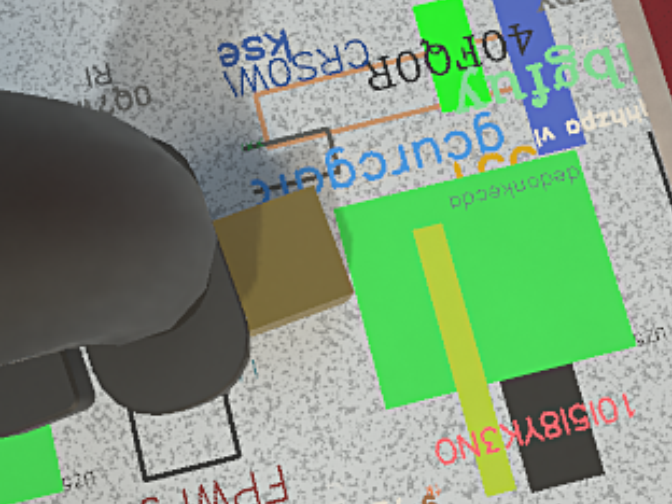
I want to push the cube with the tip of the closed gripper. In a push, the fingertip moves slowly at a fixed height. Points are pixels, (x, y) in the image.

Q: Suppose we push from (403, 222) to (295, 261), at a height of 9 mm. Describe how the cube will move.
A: It slides along with almost no turn.
